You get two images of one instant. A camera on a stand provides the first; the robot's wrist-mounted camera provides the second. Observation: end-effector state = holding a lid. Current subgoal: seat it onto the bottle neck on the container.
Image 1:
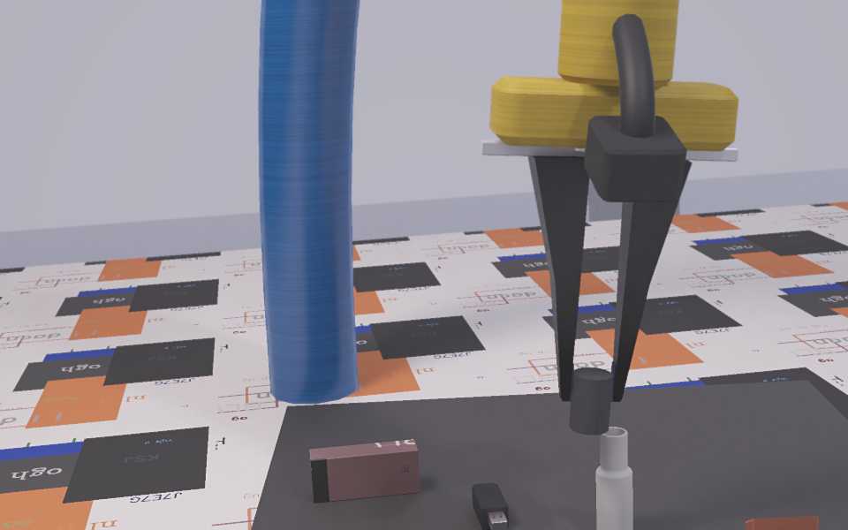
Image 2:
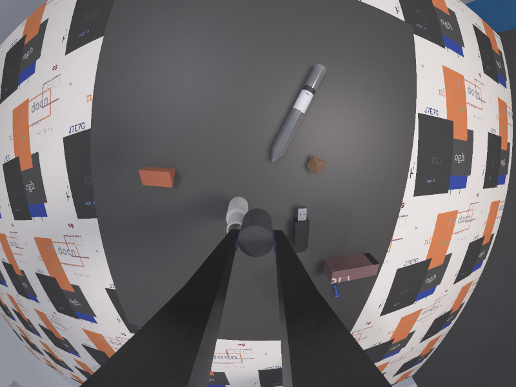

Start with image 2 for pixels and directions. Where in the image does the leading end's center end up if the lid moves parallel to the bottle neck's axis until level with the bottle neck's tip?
[256, 218]
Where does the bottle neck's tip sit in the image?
[236, 230]
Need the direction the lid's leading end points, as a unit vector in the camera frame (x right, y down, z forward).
[0.03, -0.27, 0.96]
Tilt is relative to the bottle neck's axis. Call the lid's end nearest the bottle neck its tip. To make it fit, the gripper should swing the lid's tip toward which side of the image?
Left
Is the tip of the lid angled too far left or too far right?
Too far right
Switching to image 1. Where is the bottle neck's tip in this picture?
[613, 431]
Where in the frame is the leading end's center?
[588, 428]
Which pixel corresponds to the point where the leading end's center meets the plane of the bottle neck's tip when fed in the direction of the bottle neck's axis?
[589, 441]
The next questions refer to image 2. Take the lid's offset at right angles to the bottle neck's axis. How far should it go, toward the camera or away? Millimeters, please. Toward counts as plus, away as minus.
-9 mm
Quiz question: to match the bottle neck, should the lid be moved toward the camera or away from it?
Away from it
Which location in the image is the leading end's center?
[257, 221]
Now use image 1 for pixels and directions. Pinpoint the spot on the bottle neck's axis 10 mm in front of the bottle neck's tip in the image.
[613, 412]
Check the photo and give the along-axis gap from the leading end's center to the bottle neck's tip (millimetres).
7 mm
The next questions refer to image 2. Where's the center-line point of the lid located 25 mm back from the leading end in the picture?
[255, 239]
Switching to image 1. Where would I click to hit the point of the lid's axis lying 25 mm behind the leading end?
[592, 378]
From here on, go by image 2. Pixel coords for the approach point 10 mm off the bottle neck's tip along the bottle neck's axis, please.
[235, 237]
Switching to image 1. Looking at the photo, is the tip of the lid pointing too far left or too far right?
It's pointing too far left.
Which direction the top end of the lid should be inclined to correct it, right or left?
It should be inclined to the left.
